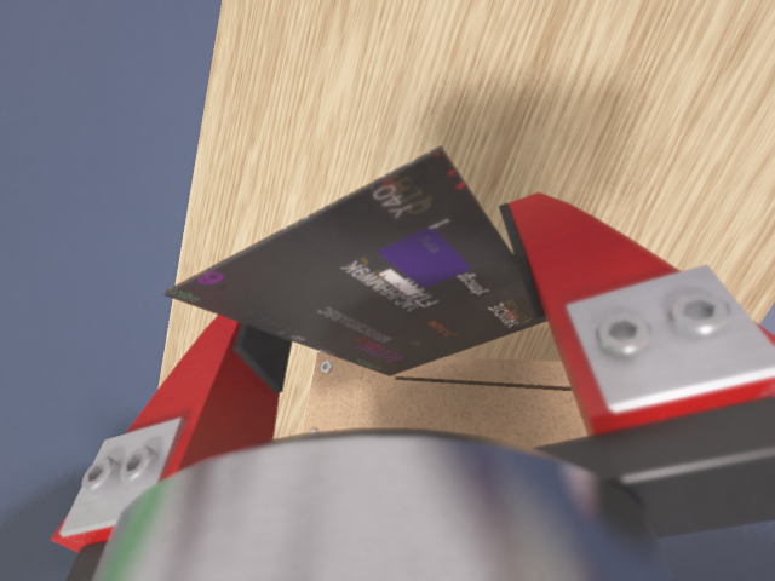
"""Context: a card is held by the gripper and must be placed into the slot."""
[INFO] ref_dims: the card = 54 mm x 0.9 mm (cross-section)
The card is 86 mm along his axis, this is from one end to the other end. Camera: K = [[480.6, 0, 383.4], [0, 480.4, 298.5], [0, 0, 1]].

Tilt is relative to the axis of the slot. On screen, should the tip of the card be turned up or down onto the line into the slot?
down

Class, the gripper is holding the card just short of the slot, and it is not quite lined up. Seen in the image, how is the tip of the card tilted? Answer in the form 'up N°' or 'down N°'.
up 3°

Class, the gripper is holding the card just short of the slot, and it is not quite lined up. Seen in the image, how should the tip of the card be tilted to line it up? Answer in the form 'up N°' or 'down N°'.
down 3°

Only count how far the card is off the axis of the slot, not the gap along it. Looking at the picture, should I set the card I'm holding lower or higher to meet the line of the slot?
lower

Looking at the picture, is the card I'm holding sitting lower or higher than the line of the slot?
higher

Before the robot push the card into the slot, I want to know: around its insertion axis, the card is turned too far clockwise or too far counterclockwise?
Too far counterclockwise

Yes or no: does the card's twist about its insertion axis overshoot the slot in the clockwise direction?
No

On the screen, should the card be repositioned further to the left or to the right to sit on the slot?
It should be repositioned further to the right.

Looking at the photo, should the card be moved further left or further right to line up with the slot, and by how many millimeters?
Further right, 0.7 mm

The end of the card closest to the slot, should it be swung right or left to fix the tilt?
It should be swung left.

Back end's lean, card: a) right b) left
b
